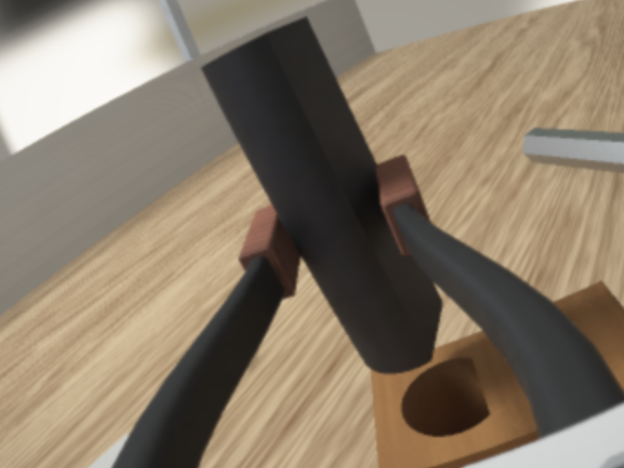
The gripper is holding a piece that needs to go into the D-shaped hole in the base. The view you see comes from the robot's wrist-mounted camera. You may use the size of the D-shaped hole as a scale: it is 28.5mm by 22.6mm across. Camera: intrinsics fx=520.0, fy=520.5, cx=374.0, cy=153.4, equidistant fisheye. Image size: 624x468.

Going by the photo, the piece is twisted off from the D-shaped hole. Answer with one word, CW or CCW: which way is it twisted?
CW

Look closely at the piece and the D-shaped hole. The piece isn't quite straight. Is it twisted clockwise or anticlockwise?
clockwise

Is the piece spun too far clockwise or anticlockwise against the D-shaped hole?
clockwise

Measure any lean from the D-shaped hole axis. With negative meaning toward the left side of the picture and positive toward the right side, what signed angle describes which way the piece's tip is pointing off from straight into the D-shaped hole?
+3°

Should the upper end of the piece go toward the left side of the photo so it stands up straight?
No

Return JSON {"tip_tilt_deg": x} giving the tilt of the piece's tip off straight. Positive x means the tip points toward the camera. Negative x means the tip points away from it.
{"tip_tilt_deg": 3}

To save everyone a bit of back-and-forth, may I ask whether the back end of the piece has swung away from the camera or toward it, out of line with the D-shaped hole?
Away

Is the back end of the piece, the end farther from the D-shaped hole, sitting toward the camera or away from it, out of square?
Away from it

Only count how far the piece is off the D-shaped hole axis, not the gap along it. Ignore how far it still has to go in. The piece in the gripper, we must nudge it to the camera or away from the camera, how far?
To the camera, 6 mm.

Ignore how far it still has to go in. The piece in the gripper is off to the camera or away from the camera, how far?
Away from the camera, 6 mm.

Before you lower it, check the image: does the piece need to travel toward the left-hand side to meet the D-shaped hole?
No

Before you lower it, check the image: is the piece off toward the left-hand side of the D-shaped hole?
Yes

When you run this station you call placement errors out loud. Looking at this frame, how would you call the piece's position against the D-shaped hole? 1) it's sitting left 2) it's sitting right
1
